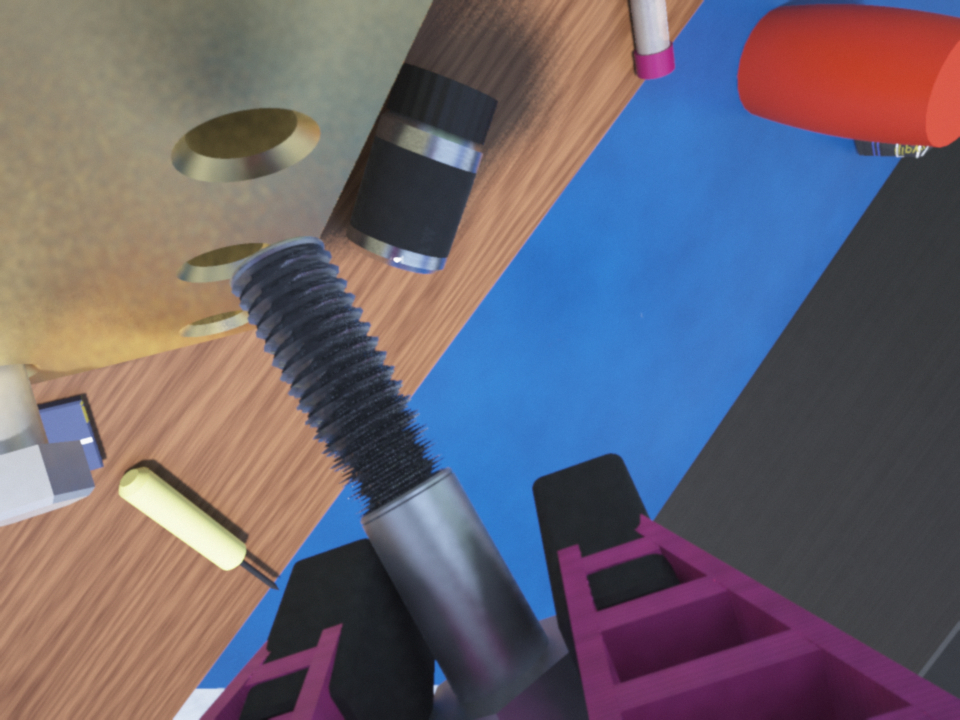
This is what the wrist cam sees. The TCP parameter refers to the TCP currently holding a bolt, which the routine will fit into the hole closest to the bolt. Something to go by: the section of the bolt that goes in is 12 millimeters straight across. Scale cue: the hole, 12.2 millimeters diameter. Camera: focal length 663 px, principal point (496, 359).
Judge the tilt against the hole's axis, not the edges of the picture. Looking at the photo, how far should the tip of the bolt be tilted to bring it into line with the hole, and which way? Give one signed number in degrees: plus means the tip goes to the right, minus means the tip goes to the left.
10°
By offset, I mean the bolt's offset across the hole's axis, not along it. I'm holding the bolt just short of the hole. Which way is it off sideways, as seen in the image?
Left.
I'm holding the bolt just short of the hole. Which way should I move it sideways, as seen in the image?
Right.
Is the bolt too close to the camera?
No.
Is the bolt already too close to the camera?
No
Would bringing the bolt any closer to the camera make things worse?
No
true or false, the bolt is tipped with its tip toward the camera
false
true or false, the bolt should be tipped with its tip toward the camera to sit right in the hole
true
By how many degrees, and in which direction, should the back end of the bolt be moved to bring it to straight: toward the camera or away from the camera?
4°, away from the camera
